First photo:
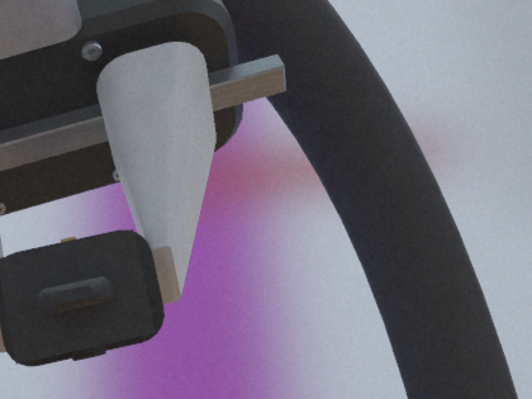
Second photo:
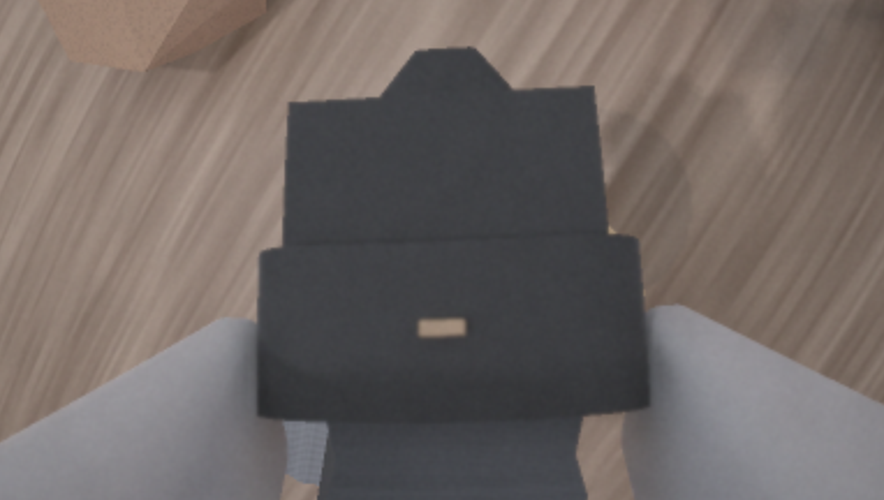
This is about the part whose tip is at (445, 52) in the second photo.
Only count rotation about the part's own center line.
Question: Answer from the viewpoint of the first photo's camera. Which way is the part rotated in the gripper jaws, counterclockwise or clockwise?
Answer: Clockwise
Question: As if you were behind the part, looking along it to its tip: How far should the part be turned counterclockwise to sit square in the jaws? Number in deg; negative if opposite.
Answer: -4.0
